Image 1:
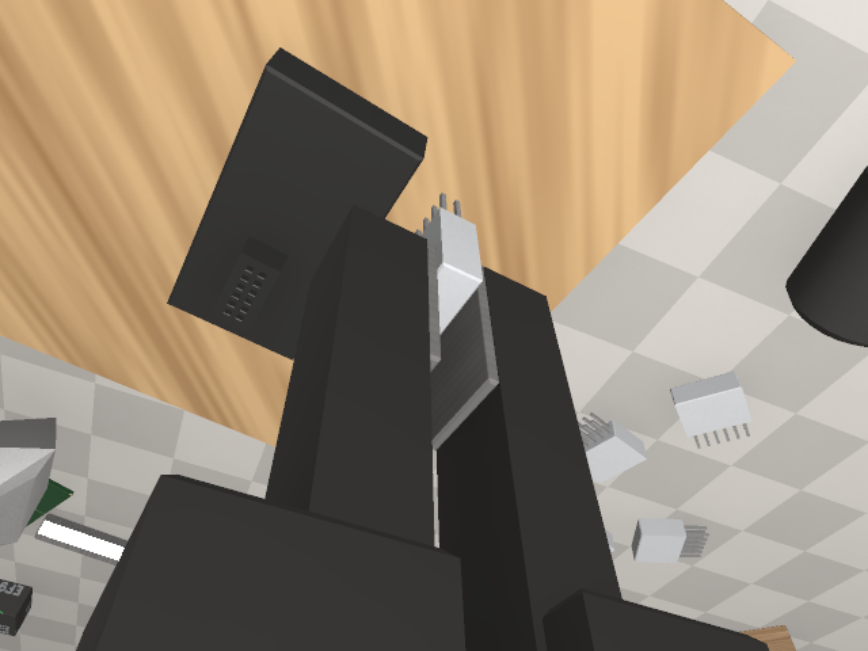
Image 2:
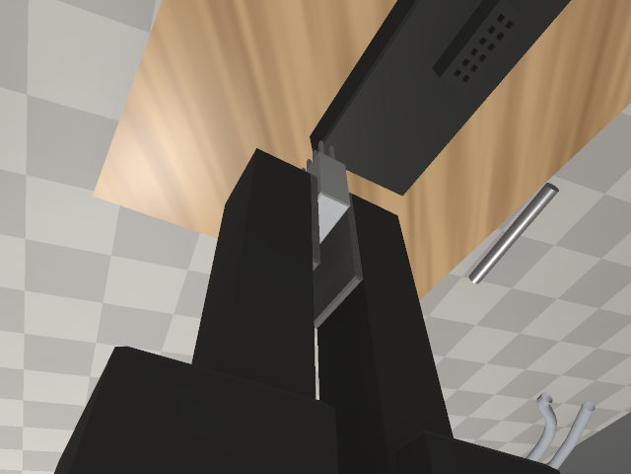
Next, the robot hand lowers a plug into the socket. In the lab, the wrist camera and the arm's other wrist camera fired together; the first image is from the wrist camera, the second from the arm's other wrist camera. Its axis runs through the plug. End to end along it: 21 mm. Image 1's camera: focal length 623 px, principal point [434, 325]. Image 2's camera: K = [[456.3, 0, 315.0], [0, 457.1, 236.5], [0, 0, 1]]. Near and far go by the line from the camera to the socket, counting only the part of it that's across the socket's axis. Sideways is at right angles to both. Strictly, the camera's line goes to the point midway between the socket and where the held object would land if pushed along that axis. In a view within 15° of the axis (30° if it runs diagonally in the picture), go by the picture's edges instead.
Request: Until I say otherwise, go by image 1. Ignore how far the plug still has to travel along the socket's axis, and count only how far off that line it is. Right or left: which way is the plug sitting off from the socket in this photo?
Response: right
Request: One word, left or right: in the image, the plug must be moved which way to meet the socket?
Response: left
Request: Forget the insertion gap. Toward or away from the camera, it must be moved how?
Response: Away from the camera
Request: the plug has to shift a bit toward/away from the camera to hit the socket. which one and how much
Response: away, 33 mm
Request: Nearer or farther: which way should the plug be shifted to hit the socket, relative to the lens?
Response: Farther
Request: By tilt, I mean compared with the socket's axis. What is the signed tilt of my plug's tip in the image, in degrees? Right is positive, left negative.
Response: -5°
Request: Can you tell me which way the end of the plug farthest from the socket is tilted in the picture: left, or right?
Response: Right
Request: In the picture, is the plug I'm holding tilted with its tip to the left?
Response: Yes
